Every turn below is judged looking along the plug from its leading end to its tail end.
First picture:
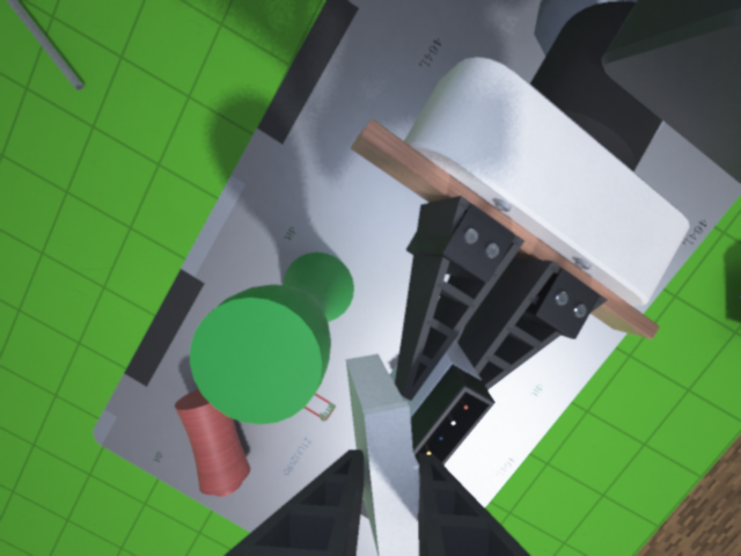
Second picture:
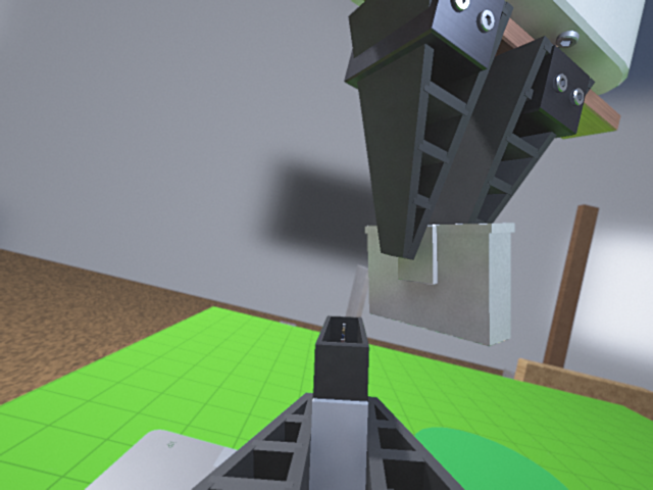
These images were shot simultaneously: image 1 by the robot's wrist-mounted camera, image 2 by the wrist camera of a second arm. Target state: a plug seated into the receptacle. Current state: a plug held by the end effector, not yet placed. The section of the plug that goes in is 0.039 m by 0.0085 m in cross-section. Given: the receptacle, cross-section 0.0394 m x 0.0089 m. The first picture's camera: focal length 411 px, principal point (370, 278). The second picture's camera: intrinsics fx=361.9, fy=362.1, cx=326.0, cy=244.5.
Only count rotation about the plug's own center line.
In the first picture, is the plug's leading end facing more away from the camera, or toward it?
Away
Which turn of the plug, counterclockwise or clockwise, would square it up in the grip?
Counterclockwise
